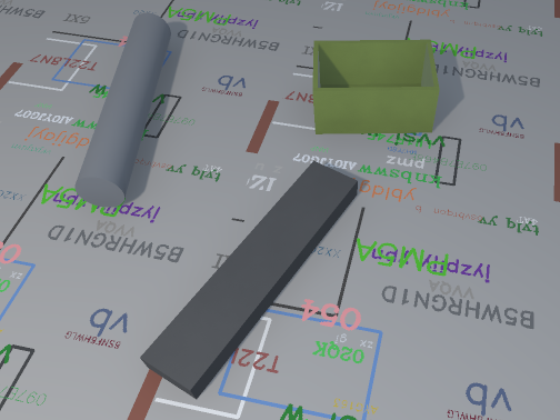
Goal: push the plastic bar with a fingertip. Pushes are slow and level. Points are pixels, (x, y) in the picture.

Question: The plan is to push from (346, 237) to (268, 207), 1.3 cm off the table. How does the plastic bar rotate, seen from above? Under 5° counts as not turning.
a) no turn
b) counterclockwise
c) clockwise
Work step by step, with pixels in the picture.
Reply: In the picture, it goes mostly left.
The center of mass is at (262, 265).
The push's line passes above the center of mass.
Pushing left, above the center of mass, turns it counterclockwise.
Answer: b
